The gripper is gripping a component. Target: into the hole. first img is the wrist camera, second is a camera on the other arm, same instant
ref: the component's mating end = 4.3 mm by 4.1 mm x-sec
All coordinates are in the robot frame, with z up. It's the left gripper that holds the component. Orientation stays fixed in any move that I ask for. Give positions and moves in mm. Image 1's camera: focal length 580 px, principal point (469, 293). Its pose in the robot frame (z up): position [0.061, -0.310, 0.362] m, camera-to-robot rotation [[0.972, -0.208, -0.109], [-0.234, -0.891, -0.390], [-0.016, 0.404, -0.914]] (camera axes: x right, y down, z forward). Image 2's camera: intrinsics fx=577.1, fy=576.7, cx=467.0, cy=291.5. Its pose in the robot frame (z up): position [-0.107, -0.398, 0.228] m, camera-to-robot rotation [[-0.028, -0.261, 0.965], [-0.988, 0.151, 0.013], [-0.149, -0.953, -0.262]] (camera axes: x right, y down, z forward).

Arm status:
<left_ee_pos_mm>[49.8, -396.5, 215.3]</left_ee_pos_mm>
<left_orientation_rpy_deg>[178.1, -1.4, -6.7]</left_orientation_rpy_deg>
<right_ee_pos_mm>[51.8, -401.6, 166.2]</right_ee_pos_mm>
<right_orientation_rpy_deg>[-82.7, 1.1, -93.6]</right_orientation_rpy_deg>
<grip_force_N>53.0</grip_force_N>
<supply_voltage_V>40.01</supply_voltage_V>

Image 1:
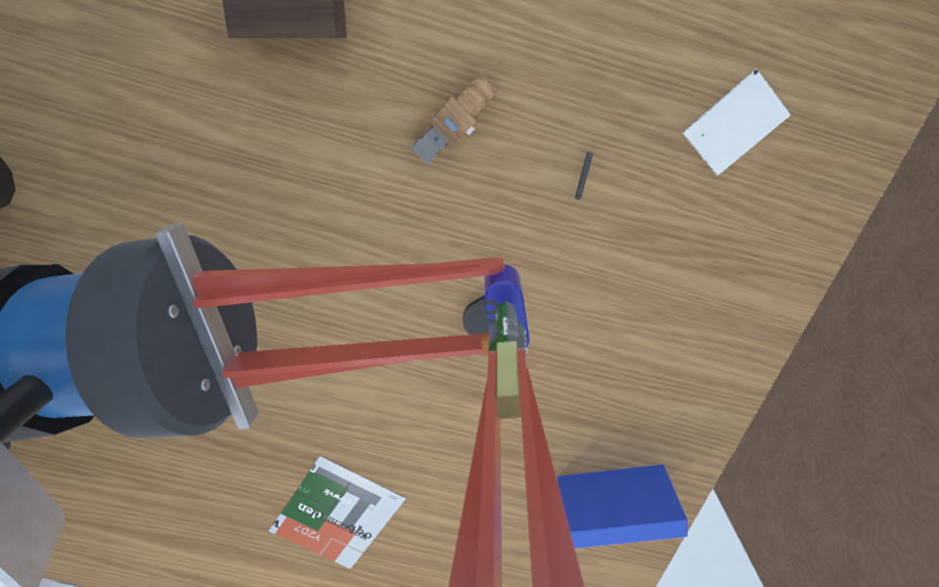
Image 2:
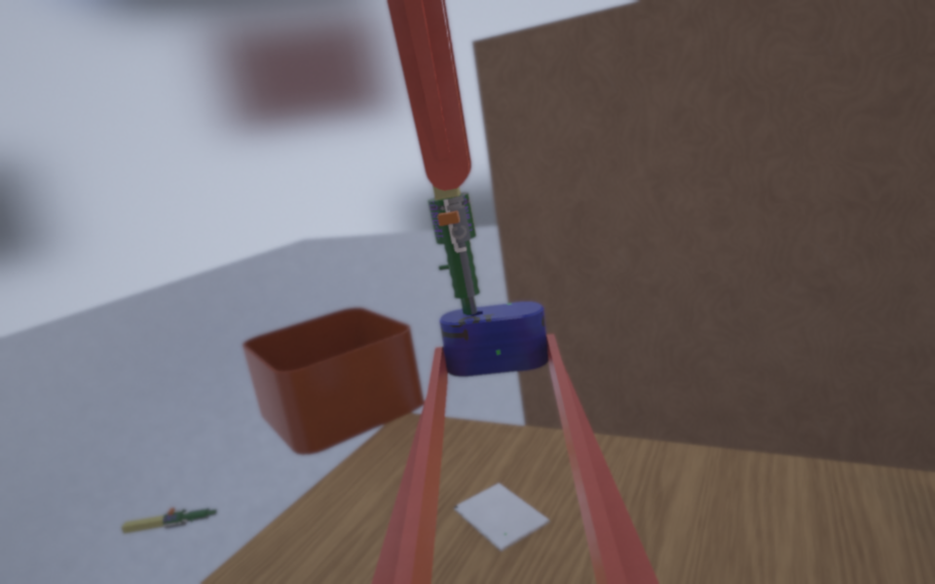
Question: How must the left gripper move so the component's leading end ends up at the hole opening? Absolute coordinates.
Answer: [49.5, -397.9, 215.0]
